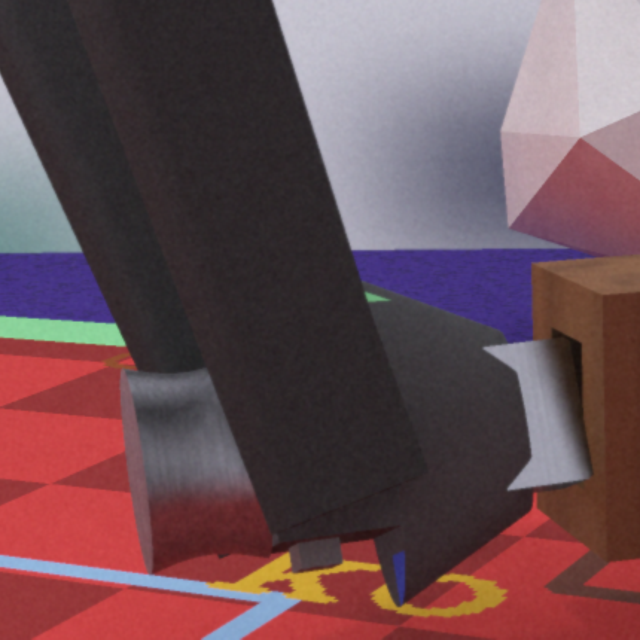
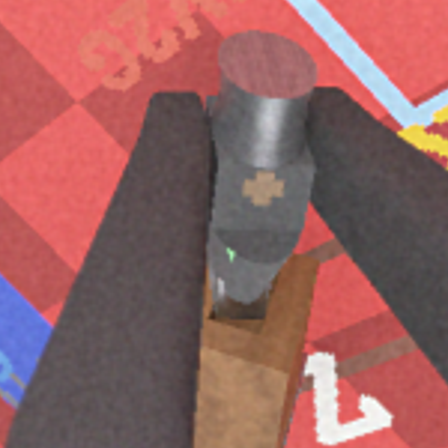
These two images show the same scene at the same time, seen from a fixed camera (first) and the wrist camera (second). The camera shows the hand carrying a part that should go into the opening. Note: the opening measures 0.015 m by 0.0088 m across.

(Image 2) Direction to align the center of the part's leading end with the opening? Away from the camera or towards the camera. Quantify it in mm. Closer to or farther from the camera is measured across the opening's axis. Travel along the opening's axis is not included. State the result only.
Towards, 0.4 mm
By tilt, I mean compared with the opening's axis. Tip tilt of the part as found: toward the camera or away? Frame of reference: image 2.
As found, the tip is tilted 2.1° toward the camera.
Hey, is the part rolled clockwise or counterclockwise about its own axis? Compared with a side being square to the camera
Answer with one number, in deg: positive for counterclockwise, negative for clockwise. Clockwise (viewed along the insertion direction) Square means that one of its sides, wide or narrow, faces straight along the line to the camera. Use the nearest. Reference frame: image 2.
+12.9
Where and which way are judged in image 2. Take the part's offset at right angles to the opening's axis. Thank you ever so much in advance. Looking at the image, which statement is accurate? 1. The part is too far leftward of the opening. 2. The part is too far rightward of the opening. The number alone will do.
1
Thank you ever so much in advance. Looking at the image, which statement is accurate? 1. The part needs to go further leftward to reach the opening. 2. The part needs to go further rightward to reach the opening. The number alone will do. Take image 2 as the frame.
2
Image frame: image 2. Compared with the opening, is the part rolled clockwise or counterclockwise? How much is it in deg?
Counterclockwise, 21.7 degrees
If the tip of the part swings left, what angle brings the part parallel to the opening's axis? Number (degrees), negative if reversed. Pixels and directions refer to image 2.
-1.1
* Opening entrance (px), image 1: x=567, y=407
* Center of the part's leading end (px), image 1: x=570, y=413
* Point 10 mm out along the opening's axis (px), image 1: x=473, y=416
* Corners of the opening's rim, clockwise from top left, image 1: x=551, y=326, x=581, y=342, x=584, y=490, x=554, y=468
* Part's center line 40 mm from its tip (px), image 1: x=177, y=465
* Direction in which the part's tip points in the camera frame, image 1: [0.97, -0.12, 0.20]
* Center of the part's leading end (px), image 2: x=233, y=289
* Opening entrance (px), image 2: x=245, y=295
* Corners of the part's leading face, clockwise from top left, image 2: x=207, y=261, x=250, y=262, x=262, y=319, x=215, y=318
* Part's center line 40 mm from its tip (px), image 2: x=263, y=86
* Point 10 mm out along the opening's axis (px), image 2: x=250, y=250
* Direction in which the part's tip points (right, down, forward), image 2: [-0.04, 0.88, 0.48]
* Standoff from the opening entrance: 0.5 mm
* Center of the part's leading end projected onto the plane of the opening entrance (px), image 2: x=233, y=291
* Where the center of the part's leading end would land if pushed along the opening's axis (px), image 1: x=574, y=412
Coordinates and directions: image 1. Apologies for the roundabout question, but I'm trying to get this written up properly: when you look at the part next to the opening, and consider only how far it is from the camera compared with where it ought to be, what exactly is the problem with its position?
It's too close to the camera
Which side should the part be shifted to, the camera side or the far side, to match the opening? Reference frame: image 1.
The far side, 1.9 mm.
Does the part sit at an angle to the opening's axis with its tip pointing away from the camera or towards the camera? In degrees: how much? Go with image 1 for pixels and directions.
Towards, 1.3 degrees
